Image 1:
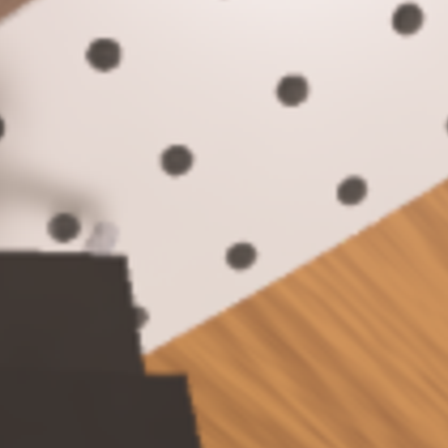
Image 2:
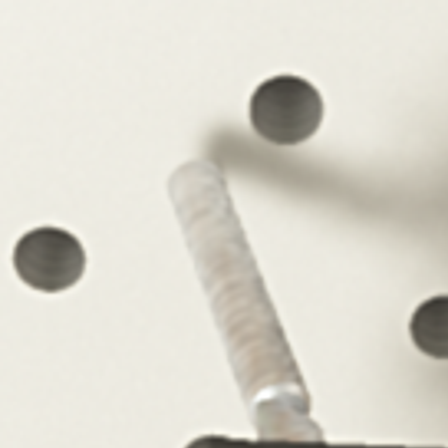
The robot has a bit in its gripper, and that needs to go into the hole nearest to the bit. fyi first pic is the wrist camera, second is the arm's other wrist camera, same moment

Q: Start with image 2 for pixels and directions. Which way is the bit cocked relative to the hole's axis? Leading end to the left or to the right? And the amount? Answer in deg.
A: left, 15 deg
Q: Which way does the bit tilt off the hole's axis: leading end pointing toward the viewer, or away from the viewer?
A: toward
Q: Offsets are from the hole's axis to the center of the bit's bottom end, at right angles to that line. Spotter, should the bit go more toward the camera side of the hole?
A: Yes
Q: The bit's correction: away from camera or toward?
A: Toward the camera.
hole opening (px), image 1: [63, 228]
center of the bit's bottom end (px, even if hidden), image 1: [107, 232]
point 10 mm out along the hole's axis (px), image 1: [65, 255]
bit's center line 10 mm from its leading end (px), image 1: [97, 250]
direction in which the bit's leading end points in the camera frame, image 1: [0.23, -0.22, 0.95]
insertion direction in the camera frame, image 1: [-0.01, -0.40, 0.92]
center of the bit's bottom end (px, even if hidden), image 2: [193, 180]
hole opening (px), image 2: [286, 109]
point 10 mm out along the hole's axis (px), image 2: [285, 156]
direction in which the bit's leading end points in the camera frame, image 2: [-0.25, -0.54, 0.80]
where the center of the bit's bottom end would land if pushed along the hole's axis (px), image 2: [196, 145]
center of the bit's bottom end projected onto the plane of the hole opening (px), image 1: [104, 212]
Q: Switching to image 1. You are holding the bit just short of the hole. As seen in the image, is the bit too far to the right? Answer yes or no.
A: Yes
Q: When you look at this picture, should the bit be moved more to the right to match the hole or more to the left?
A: left
